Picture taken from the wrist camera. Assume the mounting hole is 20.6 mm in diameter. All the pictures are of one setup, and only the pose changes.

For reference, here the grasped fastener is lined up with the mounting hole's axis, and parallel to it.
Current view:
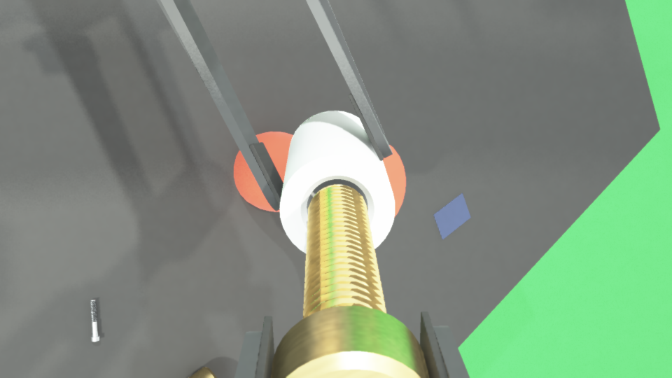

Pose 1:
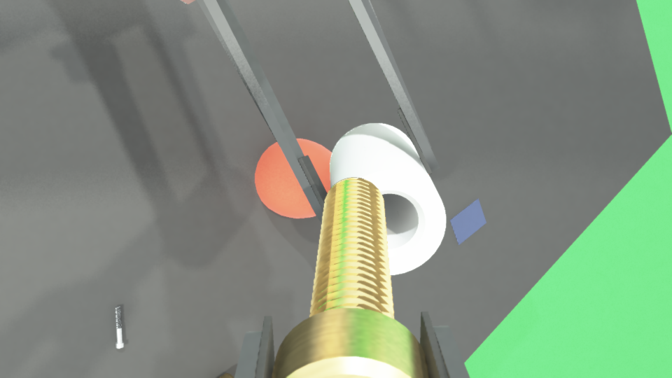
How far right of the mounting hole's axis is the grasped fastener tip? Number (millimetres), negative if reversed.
-9.9
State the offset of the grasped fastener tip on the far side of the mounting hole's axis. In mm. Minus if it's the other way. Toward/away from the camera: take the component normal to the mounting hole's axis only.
-10.1
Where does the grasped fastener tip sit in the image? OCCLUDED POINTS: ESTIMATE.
(354, 203)
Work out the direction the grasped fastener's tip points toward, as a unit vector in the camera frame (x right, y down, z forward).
[0.04, -0.38, 0.93]

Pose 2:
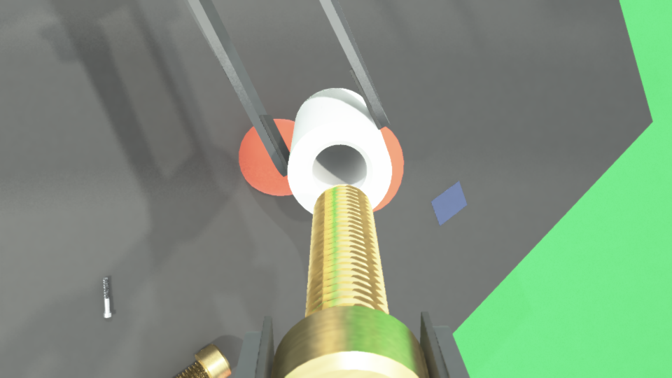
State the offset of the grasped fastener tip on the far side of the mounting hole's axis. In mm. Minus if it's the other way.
4.6
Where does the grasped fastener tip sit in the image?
(342, 210)
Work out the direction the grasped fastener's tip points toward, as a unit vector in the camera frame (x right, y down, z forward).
[0.00, -0.35, 0.94]
